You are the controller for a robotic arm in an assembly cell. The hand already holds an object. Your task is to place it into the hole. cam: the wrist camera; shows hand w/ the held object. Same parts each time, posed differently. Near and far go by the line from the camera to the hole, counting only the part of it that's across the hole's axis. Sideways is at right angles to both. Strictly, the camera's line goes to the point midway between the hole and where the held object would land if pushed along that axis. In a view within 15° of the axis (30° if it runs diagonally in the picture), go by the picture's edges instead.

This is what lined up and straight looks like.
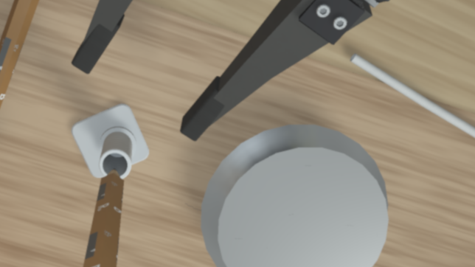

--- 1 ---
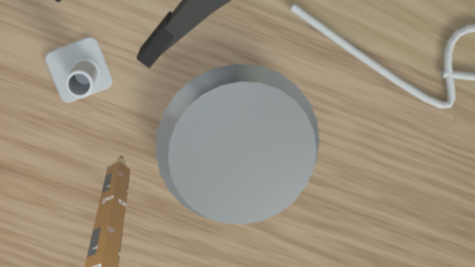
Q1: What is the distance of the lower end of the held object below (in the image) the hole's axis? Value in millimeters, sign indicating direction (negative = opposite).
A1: 20.1

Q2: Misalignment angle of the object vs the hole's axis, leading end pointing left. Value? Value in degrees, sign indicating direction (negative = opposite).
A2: -1

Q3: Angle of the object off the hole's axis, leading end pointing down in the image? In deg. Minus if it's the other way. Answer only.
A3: -2
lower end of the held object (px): [121, 156]
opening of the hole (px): [79, 84]
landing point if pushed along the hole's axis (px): [125, 122]

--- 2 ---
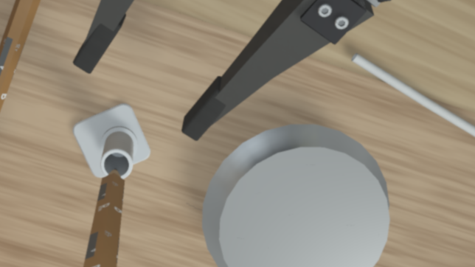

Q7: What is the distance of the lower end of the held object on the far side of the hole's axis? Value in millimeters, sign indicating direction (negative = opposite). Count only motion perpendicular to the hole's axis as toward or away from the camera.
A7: 0.1

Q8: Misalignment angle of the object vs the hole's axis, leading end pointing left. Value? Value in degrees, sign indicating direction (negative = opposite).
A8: 0

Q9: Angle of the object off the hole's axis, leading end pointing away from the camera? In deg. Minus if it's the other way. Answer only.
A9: 0
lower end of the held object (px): [115, 169]
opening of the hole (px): [116, 164]
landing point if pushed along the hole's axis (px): [115, 165]

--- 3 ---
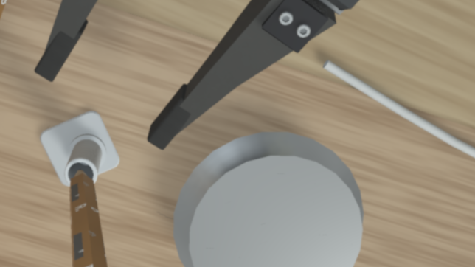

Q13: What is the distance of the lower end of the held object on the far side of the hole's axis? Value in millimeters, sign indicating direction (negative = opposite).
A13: -2.2

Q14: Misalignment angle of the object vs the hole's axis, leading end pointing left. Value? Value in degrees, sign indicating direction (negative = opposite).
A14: 6
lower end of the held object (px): [79, 169]
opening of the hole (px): [80, 174]
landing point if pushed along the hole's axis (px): [80, 169]

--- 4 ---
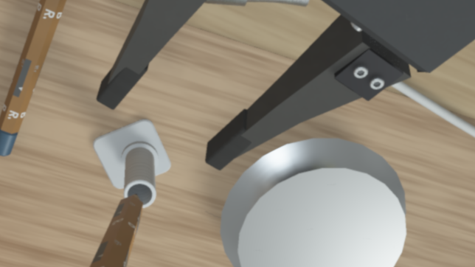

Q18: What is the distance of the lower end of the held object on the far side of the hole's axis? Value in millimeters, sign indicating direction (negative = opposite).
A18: -2.1

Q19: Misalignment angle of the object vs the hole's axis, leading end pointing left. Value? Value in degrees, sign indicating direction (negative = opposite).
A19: -5

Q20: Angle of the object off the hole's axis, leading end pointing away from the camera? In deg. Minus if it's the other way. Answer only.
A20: 16
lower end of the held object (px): [135, 195]
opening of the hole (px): [139, 194]
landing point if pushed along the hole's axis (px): [136, 190]

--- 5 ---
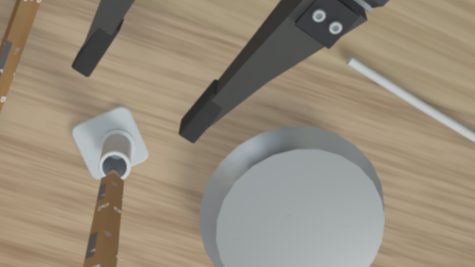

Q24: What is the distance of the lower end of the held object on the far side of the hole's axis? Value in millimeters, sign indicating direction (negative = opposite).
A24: -1.9

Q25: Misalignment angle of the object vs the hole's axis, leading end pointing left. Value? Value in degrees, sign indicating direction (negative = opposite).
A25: 0

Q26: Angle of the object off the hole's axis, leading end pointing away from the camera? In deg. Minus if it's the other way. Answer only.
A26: 0
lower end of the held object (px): [114, 169]
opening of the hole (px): [114, 167]
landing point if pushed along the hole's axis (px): [115, 163]

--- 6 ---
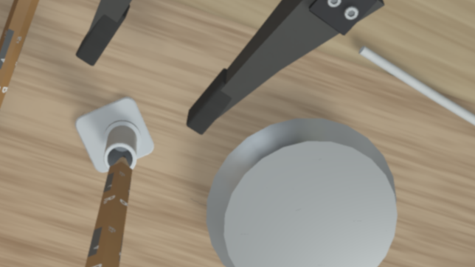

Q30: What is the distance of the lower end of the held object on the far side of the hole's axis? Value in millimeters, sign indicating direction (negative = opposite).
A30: -2.2

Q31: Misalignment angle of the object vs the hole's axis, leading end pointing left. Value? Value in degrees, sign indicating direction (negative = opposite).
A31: -2

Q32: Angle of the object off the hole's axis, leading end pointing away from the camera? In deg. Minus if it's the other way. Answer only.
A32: -3
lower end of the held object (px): [123, 156]
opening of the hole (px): [119, 159]
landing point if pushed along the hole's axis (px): [123, 154]

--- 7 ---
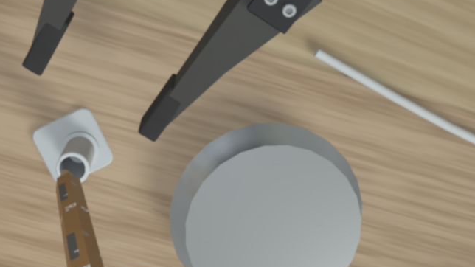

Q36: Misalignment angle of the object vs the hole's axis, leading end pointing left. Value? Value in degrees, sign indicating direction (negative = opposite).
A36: 10
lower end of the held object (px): [64, 169]
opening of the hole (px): [72, 168]
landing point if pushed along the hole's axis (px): [64, 168]
